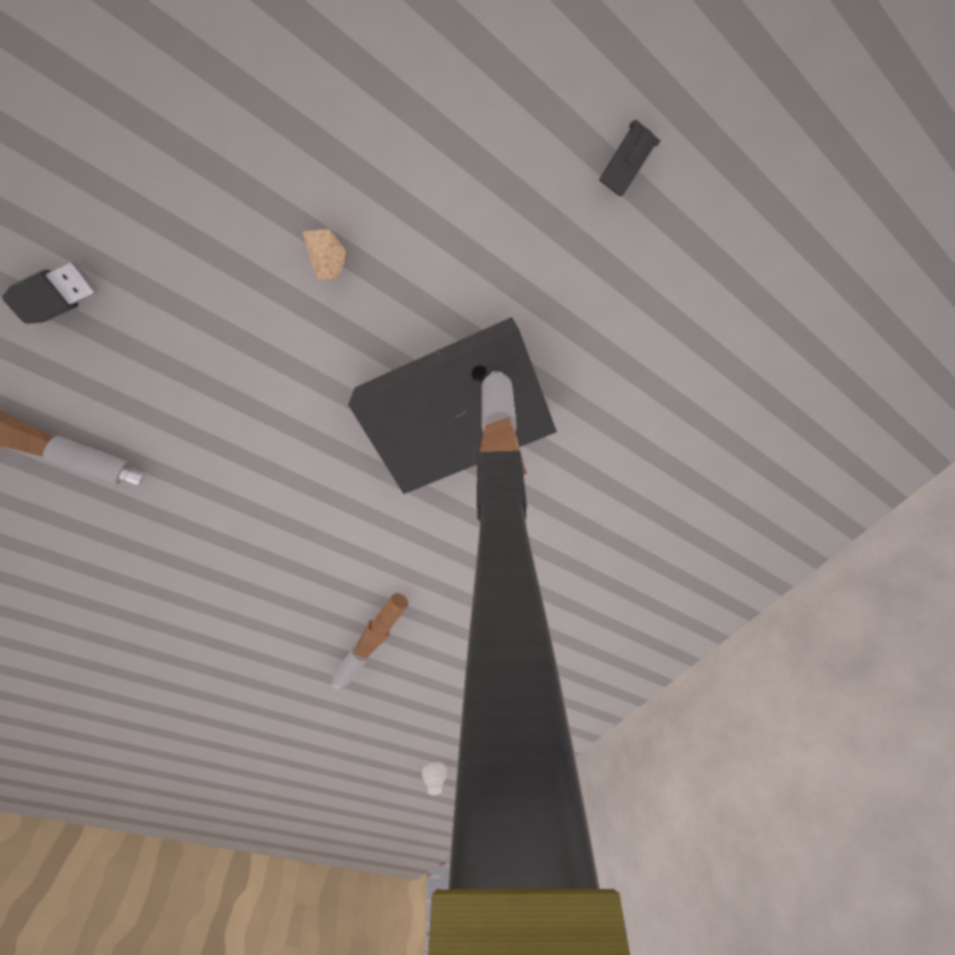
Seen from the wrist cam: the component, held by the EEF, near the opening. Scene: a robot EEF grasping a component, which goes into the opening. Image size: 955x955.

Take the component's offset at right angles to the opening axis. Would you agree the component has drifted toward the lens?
No

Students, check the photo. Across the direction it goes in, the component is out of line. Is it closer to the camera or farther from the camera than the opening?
Farther

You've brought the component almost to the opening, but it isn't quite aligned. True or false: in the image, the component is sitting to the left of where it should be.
False

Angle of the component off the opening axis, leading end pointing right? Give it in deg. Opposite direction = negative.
7

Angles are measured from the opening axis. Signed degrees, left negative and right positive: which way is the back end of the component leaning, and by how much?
-7°

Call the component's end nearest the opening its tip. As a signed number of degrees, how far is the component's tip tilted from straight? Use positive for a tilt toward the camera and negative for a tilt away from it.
+5°

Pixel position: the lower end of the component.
[496, 377]

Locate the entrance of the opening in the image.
[479, 373]

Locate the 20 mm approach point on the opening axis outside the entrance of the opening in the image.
[484, 390]

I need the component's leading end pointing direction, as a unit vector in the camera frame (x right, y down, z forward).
[0.00, -0.62, 0.78]

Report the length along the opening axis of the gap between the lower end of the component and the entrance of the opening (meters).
0.003 m

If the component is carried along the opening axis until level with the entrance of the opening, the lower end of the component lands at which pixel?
[495, 375]
